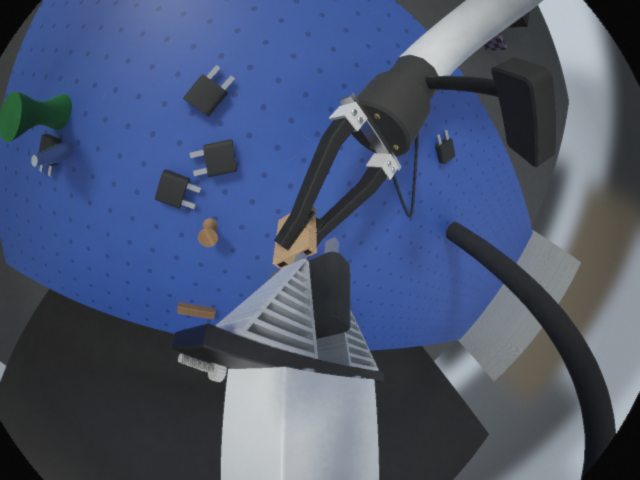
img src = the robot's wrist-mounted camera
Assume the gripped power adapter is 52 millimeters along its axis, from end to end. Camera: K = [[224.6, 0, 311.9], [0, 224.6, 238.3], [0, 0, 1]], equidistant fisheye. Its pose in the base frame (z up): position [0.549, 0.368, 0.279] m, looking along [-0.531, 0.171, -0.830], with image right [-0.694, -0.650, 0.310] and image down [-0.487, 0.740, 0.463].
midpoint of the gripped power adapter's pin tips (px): (316, 248)
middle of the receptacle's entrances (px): (293, 258)
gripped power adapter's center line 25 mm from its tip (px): (311, 282)
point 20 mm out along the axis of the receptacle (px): (292, 283)
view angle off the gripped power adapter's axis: 44 degrees
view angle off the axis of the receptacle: 52 degrees
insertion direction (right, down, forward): [-0.01, -0.73, 0.68]
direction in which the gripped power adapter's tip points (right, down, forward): [0.10, -0.65, 0.75]
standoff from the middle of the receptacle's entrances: 12.0 mm
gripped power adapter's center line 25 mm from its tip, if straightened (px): (317, 285)
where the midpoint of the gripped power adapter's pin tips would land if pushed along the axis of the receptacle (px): (315, 233)

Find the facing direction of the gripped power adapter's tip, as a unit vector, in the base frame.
[-0.15, -0.42, -0.89]

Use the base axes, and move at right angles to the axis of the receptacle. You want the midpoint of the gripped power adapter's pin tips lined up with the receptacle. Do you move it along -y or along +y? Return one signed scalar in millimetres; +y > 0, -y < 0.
25.8

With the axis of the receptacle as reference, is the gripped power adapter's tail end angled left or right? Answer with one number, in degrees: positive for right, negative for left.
-7

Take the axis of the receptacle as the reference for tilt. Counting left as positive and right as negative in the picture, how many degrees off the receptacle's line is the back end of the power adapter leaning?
7°

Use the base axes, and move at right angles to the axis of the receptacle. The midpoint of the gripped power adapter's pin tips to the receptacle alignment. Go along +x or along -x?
-x

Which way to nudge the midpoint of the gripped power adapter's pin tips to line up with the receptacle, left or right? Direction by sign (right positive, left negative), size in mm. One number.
-14.0

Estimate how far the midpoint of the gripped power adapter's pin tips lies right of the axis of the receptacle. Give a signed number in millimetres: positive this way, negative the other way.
14.0

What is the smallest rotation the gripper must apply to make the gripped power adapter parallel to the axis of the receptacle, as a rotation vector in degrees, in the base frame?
[0, -8, 4]

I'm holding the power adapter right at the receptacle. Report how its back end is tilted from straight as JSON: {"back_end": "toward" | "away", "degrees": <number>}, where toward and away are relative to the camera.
{"back_end": "toward", "degrees": 6}

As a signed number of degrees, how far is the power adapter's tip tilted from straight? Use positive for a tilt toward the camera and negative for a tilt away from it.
-6°

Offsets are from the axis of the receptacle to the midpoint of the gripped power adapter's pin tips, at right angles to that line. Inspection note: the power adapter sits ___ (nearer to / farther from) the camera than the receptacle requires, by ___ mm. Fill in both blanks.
Nearer to, 26.0 mm

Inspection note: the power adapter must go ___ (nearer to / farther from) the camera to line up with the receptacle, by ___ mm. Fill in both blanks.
Farther from, 26.0 mm
